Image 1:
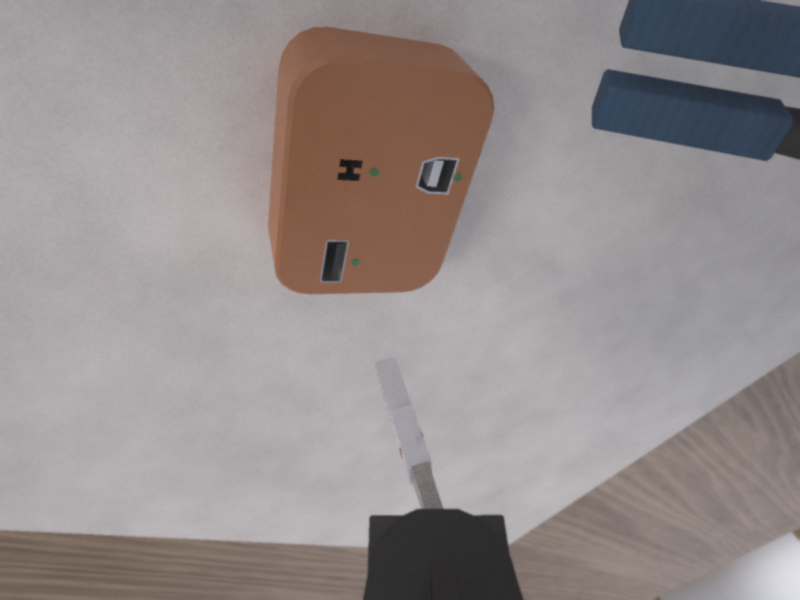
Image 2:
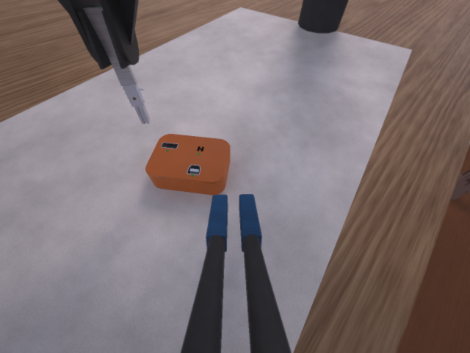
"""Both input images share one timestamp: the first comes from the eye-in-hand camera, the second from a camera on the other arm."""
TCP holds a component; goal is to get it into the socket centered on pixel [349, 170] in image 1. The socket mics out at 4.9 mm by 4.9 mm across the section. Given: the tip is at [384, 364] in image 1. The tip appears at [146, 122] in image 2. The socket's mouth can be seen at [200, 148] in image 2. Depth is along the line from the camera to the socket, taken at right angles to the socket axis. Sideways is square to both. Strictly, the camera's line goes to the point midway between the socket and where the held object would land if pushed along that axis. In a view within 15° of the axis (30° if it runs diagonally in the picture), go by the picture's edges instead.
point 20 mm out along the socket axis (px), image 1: [372, 225]
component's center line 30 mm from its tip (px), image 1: [427, 493]
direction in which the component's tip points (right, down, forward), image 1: [-0.27, -0.68, 0.68]
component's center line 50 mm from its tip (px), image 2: [105, 31]
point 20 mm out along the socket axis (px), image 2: [196, 129]
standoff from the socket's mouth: 28.1 mm
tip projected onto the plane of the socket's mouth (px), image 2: [159, 151]
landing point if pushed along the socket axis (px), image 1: [357, 279]
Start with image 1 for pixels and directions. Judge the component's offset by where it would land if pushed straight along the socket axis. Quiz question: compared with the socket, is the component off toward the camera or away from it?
Away from it
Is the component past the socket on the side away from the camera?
Yes
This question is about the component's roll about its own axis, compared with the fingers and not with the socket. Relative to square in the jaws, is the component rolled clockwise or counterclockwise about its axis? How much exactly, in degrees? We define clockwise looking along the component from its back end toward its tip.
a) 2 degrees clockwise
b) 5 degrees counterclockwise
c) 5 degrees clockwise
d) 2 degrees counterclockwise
b
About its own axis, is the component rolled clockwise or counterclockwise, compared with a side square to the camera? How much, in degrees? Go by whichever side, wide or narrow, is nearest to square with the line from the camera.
clockwise, 6 degrees
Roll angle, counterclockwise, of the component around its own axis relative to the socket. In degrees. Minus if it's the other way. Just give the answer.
17
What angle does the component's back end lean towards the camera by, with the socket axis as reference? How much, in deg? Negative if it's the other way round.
0
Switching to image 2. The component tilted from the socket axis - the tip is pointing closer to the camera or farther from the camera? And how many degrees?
0 degrees
